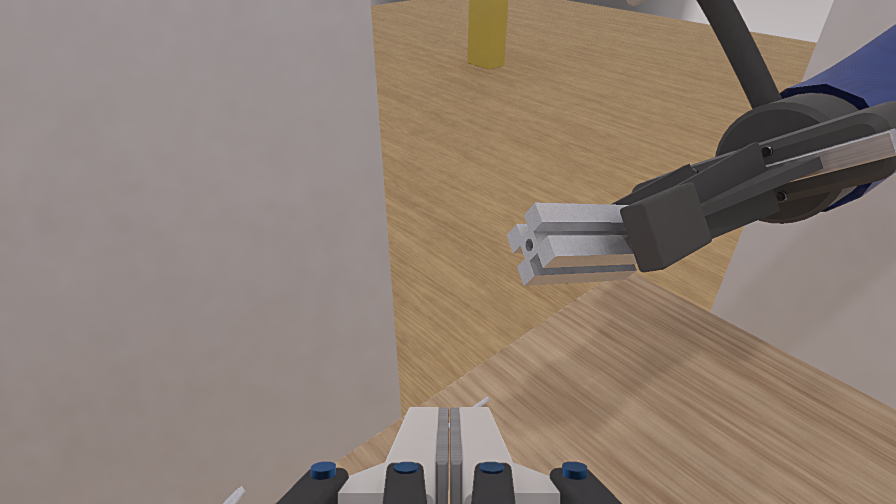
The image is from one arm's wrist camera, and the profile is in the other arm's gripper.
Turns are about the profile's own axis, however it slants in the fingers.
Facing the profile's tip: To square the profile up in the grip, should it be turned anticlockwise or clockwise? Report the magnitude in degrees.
clockwise, 21°
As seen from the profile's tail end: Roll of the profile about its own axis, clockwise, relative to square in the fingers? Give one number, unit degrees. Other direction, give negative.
21
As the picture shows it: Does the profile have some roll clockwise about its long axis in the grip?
no
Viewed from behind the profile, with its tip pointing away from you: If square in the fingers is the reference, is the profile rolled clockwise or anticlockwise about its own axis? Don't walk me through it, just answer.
clockwise
